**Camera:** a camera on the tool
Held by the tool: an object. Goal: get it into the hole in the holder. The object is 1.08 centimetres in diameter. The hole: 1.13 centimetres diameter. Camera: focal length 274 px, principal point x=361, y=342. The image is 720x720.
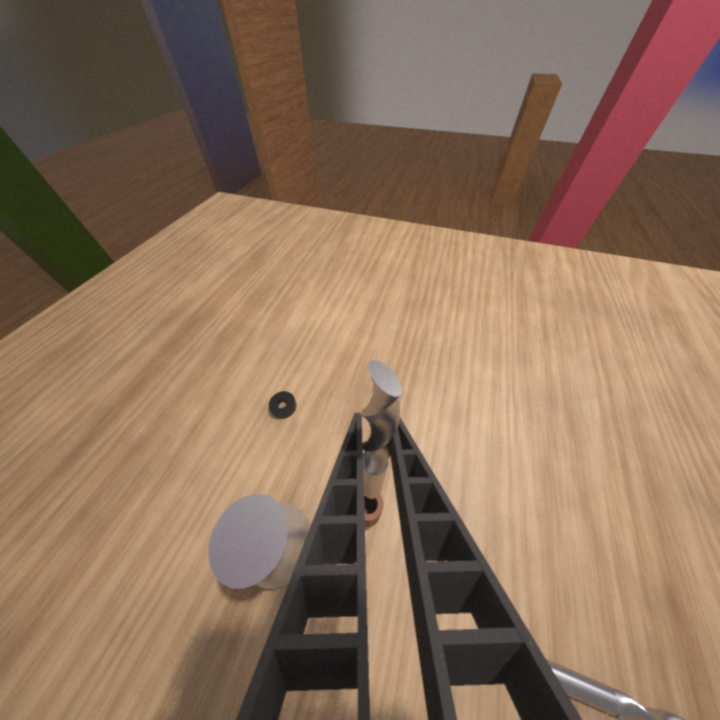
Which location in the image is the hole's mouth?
x=368, y=503
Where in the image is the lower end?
x=371, y=487
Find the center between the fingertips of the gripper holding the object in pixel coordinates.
x=375, y=428
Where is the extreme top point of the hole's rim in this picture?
x=368, y=494
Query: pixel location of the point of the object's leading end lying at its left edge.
x=363, y=487
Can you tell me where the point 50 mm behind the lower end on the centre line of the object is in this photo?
x=374, y=460
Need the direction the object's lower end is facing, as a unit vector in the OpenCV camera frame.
[0.00, 0.63, 0.78]
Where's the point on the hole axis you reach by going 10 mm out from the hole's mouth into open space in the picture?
x=369, y=501
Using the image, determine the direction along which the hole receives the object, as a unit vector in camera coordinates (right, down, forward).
[0.00, 0.62, 0.78]
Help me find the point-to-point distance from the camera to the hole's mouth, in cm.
20.7 cm
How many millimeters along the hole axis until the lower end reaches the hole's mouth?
Hard to tell from nearly end-on: about 27 to 49 mm. A look from the side would settle it.
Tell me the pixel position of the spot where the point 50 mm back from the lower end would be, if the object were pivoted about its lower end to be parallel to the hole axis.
x=374, y=461
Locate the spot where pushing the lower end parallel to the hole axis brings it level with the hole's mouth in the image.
x=370, y=500
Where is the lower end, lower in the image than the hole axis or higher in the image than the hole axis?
Higher
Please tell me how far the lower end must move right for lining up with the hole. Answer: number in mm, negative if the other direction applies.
-0.9
